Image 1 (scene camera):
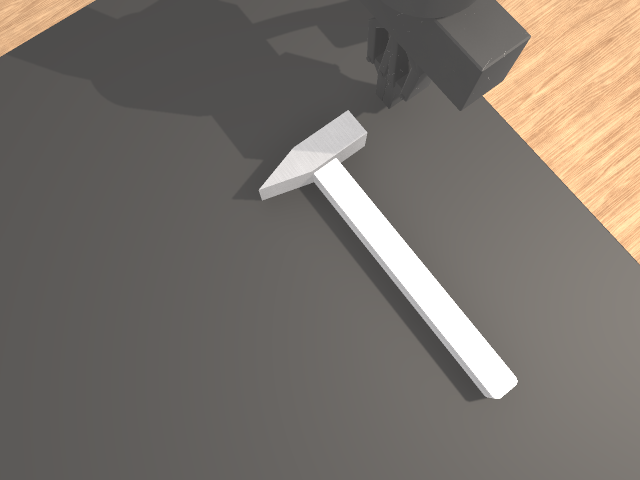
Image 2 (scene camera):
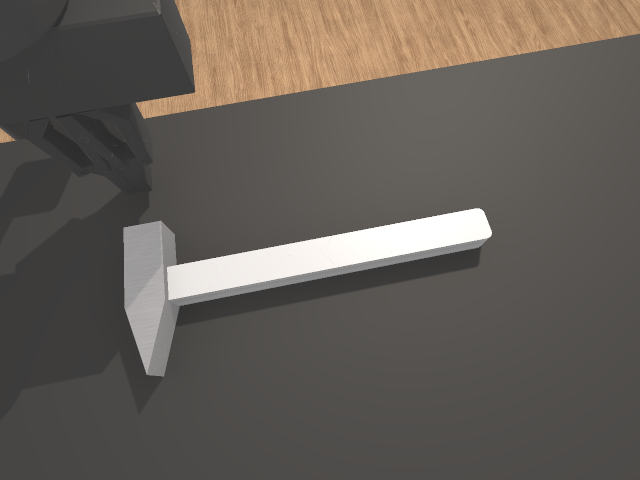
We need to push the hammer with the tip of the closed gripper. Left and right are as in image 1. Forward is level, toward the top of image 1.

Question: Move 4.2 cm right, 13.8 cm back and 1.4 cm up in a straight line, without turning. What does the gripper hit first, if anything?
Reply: Nothing
